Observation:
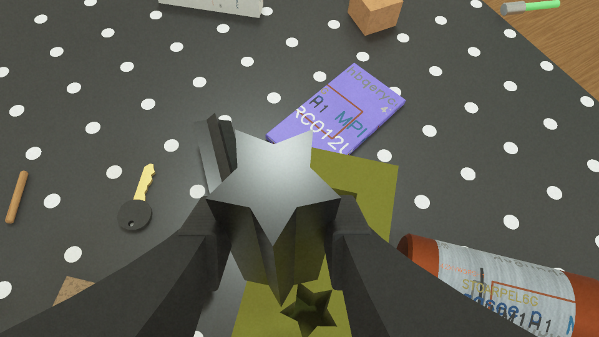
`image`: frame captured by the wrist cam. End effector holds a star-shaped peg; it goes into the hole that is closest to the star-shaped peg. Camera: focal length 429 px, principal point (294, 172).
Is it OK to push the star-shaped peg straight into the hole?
Not yet. Swing the star-shaped peg's back end 3.0 deg toward the top of the picture, pivoting on its bottom. Turn it 13.6 deg clockwise, as seen from its back end. Shift the star-shaped peg 14.5 mm to the right and 4.7 mm toward the bottom of the picture. Then push it straight in.
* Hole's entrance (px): (310, 309)
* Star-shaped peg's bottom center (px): (281, 268)
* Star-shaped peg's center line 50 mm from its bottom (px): (277, 225)
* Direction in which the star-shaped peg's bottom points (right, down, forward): [-0.01, 0.43, 0.90]
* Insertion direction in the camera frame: [-0.03, 0.47, 0.88]
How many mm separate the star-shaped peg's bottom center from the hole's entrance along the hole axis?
Hard to tell when looking along the axis: about 53 to 75 mm. A side view would help.
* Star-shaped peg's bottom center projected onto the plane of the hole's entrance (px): (280, 299)
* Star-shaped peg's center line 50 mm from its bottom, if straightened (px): (282, 216)
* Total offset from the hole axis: 15.2 mm
